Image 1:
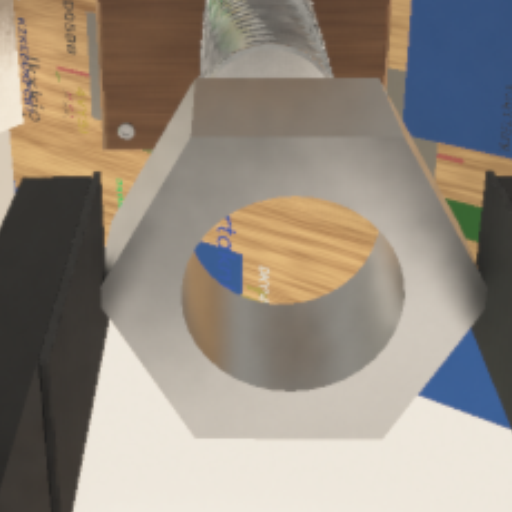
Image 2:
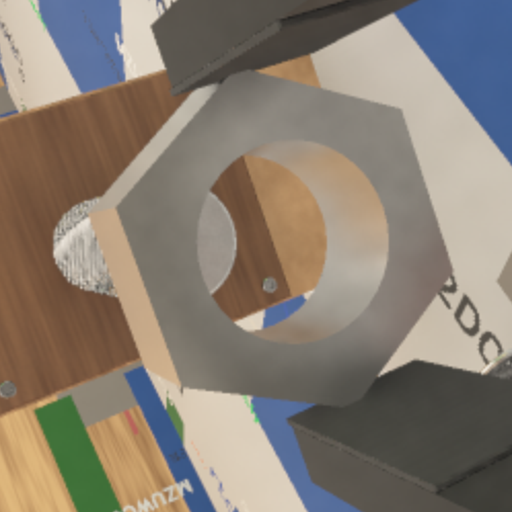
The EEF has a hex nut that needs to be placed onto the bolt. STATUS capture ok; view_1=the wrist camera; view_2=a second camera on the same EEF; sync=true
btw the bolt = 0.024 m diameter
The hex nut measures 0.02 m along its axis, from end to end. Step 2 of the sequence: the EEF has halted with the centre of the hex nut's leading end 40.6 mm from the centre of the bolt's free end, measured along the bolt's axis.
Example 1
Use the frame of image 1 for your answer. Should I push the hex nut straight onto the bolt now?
Yes. It's lined up and straight, so guide it straight on.
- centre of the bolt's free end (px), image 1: (269, 113)
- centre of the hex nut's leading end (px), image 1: (283, 220)
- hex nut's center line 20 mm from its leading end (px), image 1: (292, 296)
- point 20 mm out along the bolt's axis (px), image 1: (274, 159)
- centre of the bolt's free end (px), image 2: (175, 243)
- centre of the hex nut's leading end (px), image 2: (245, 243)
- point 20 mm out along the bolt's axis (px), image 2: (205, 242)
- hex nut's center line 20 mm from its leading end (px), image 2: (295, 241)
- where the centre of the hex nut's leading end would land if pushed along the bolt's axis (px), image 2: (175, 245)
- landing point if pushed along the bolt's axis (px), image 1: (270, 114)
